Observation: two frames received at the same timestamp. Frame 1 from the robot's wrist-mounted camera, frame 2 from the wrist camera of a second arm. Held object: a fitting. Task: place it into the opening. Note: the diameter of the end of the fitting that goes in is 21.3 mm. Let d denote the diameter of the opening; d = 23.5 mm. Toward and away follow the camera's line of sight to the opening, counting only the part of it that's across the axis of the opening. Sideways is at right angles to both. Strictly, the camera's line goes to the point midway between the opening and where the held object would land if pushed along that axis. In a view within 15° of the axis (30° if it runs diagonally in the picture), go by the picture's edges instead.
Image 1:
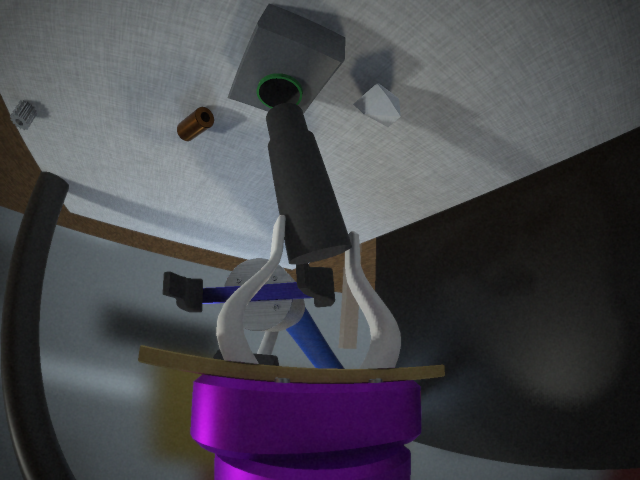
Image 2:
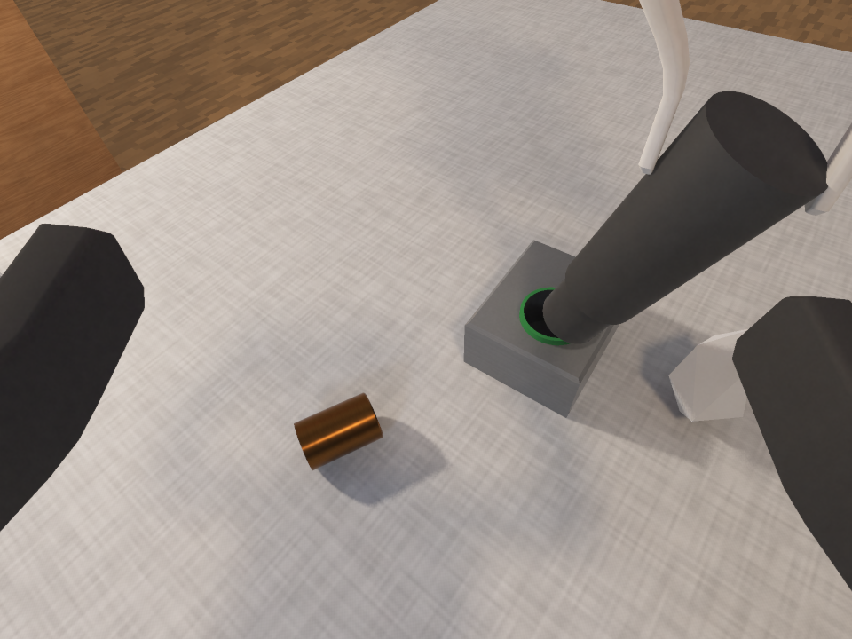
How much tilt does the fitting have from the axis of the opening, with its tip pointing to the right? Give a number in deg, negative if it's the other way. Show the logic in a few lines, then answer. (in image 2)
Tip at (568, 317)
50 mm back along its center line: (664, 233)
If it were straight, that would be at (602, 206)
The difference has a component of 67.5 px to the right
At about 3.91 px/mm, that's 67.5 / 3.91 = 17.3 mm
Its tail end leans asin(17.3 / 50) = 20° that way, so its tip points to the left
=> -20
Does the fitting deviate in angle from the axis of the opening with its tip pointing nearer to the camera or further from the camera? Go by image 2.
further
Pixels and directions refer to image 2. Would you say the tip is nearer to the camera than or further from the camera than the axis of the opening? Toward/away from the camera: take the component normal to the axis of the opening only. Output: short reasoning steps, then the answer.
Image 2: tip at (568, 317), opening at (554, 312)
Image 1: tip at (283, 114), opening at (279, 94)
Let g be the gap along the axis, d the offset away from image 2's camera, and s the offset to the right in image 2
s ≈ 5.3 mm
In image 2 it looks -0.5 mm out along the axis: 0.64 g + 0.77 d - 0.02 s = -0.5
In image 1 it looks 11.0 mm out along the axis: 0.67 g - 0.75 d - 0.03 s = 11.0
Solving: g = 8.3 mm, d = -7.4 mm
=> nearer
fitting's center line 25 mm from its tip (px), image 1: (293, 150)
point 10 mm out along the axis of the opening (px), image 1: (276, 105)
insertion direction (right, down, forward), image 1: [0.08, -0.94, 0.34]
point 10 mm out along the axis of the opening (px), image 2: (559, 295)
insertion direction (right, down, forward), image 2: [0.05, 0.62, 0.78]
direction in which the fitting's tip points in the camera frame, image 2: [-0.26, 0.46, 0.84]
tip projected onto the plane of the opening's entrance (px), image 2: (564, 331)
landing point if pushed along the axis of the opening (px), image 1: (286, 105)
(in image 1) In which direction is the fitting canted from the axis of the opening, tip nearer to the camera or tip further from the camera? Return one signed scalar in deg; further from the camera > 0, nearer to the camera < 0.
-2
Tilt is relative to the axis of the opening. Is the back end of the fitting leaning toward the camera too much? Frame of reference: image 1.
No
